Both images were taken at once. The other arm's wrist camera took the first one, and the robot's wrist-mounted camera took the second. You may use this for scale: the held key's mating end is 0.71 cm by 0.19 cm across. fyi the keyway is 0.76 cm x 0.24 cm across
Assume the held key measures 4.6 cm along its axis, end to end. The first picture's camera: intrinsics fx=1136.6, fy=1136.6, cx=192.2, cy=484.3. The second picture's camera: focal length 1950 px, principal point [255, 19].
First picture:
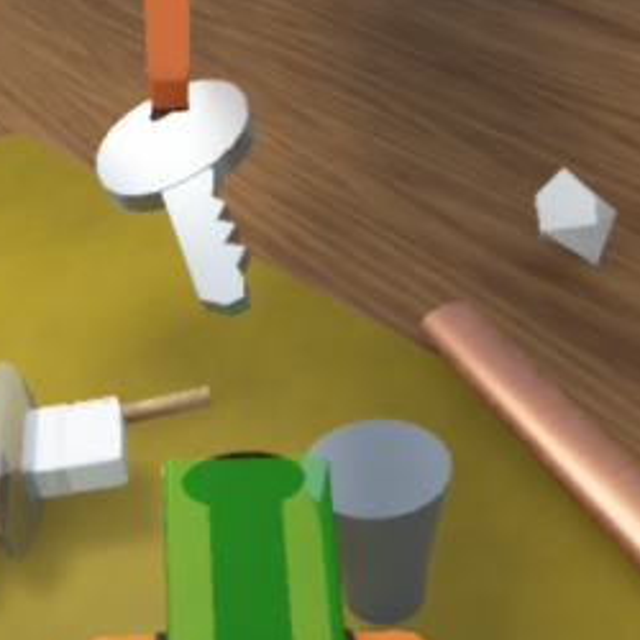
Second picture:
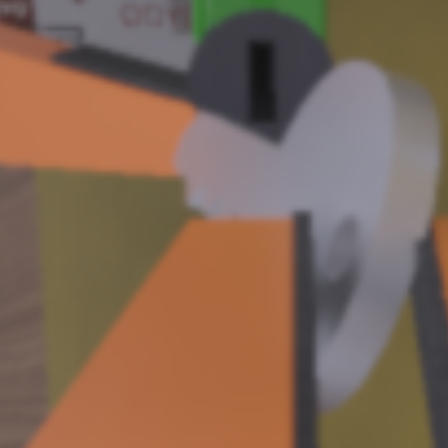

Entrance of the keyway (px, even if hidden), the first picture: [243, 482]
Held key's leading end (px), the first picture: [238, 306]
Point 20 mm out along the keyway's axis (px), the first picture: [234, 325]
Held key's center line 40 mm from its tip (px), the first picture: [169, 129]
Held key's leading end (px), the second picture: [188, 152]
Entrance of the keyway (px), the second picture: [261, 80]
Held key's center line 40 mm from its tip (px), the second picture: [352, 247]
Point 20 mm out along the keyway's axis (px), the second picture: [258, 155]
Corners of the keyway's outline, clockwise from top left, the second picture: [247, 39], [274, 39], [276, 121], [248, 122]
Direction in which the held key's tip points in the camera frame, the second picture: [-0.27, -0.07, 0.96]
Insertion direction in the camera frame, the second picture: [0.02, -0.26, 0.97]
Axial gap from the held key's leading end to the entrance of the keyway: 19 mm
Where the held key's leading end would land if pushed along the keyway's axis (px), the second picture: [198, 83]
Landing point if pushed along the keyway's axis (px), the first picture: [247, 456]
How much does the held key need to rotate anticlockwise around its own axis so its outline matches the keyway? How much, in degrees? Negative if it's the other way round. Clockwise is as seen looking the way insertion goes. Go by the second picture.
+22
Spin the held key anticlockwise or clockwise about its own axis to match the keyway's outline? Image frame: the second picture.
Anticlockwise
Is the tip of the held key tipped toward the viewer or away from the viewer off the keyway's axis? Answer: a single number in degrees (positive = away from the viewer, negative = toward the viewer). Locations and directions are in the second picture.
+12
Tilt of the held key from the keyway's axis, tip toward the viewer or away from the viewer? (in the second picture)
Away
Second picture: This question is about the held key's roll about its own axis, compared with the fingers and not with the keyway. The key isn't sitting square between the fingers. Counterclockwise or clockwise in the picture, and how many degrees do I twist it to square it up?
Counterclockwise, 21°
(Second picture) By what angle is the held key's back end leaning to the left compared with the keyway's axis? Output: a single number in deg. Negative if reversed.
-16
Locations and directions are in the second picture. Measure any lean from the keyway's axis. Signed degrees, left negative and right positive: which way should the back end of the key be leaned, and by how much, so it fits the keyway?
-16°
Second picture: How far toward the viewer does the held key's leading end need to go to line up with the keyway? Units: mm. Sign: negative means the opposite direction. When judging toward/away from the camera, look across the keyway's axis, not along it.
+1
